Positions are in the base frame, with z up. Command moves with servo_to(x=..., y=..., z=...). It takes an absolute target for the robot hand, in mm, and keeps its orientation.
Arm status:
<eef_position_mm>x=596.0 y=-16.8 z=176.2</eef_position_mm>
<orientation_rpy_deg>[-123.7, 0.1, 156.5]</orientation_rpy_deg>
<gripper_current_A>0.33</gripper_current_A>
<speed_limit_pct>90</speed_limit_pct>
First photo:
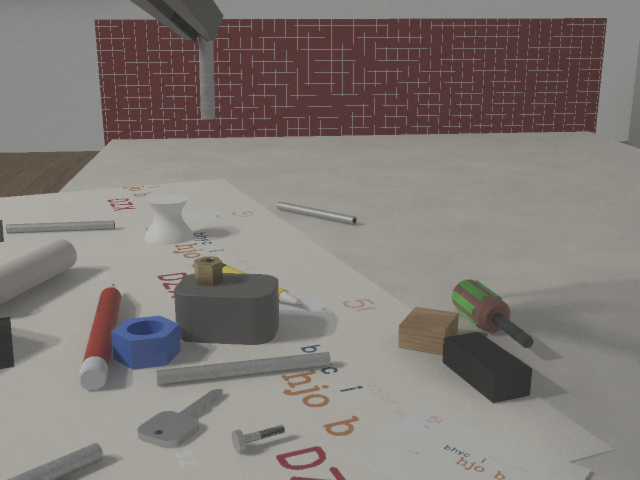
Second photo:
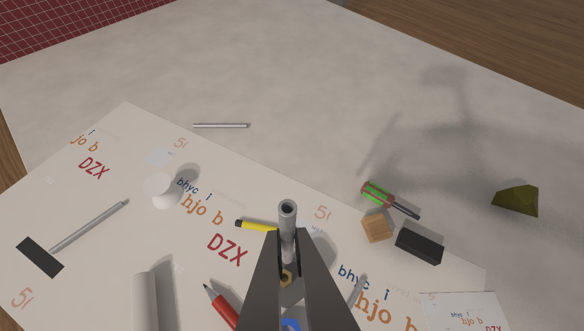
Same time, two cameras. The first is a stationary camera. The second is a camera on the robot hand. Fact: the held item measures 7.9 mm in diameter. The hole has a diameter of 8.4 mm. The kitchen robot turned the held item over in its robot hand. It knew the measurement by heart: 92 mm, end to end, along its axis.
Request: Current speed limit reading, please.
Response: 90%
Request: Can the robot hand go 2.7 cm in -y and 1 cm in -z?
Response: servo_to(x=596.0, y=-43.8, z=166.2)
